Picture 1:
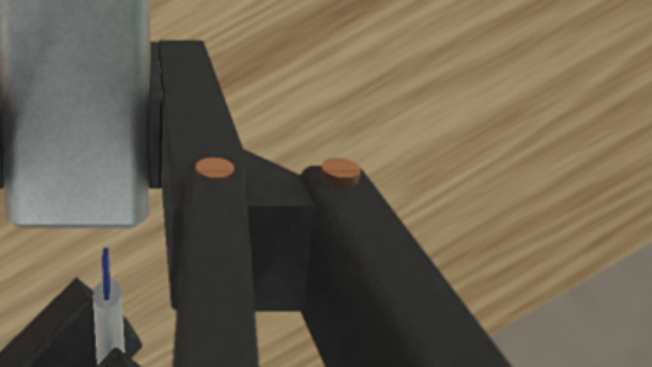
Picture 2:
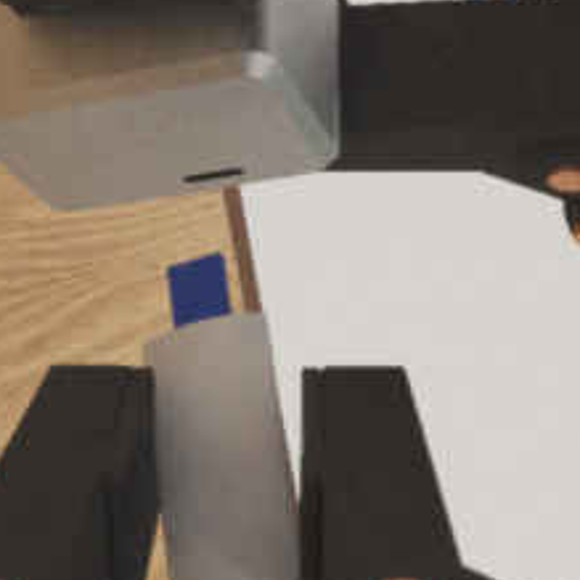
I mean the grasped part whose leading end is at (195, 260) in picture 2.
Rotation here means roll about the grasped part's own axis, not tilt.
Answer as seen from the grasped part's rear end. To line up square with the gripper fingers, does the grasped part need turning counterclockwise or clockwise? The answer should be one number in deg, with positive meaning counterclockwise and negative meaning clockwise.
-21
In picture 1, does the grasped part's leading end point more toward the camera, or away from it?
toward
